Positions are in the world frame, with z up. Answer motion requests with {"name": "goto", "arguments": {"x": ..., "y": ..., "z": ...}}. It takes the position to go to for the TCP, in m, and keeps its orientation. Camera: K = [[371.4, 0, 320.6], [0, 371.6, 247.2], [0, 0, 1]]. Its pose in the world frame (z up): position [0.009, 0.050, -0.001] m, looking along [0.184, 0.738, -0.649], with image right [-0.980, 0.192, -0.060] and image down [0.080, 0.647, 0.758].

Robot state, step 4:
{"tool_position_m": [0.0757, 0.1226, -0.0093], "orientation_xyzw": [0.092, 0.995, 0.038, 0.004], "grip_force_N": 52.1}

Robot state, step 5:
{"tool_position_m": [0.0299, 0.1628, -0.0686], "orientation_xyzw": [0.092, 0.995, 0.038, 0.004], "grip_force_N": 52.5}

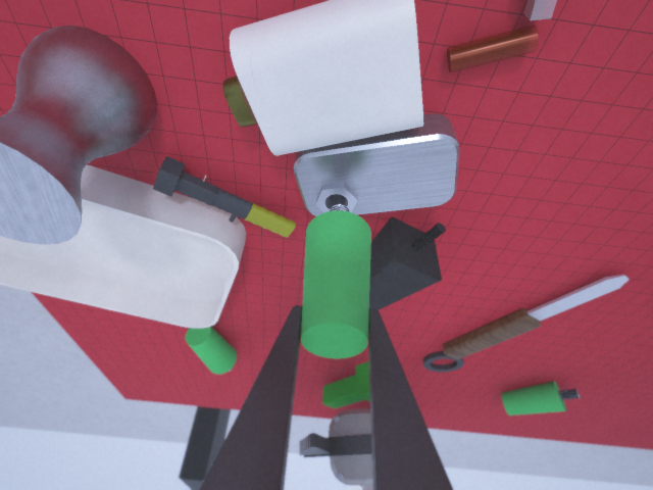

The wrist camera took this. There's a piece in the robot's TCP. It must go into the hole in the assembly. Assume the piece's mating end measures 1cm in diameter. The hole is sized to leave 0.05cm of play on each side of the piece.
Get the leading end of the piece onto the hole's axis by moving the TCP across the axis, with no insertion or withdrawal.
{"name": "goto", "arguments": {"x": 0.0320, "y": 0.1653, "z": -0.0686}}
